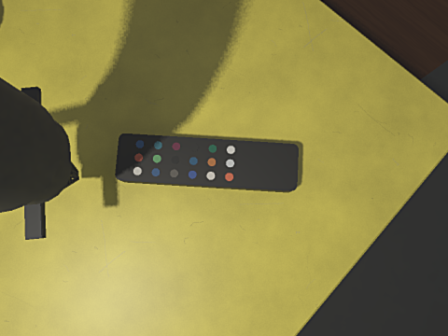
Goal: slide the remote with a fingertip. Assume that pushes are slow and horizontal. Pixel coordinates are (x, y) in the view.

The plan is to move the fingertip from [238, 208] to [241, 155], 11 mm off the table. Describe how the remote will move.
It slides, and turns counterclockwise by about 20° (seen from above).
